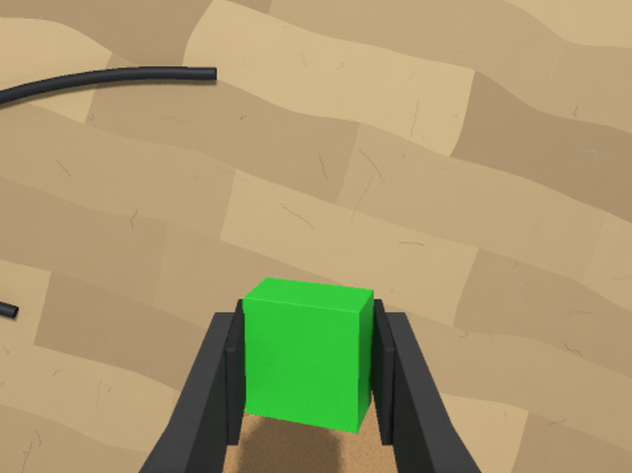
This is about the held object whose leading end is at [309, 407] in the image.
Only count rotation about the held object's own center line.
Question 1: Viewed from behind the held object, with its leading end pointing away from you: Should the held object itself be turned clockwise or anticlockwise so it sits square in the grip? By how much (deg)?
Anticlockwise, 18°
